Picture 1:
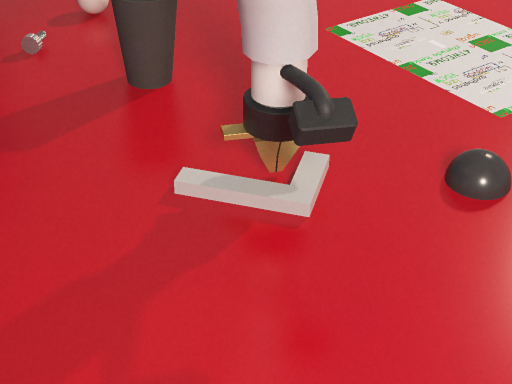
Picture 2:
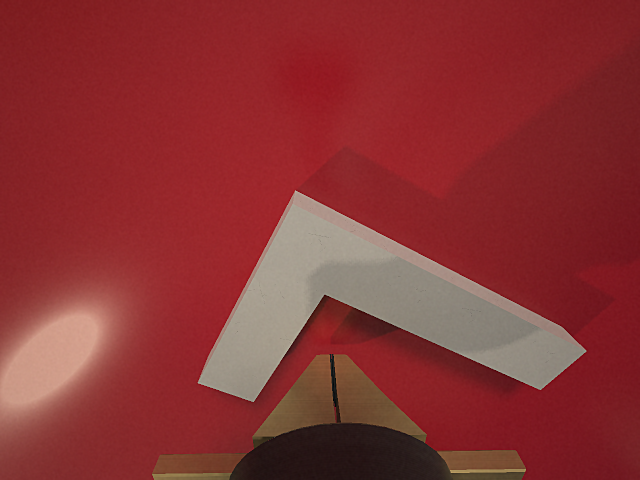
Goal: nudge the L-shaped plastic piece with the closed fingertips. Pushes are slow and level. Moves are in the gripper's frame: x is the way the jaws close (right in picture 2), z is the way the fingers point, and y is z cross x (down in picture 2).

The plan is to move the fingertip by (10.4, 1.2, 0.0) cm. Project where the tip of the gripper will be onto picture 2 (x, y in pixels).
(561, 374)

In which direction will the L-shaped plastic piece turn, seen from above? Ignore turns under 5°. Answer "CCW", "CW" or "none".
none

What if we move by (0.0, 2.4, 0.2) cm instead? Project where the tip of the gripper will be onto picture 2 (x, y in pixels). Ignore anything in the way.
(330, 392)

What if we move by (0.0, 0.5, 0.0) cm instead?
(331, 365)
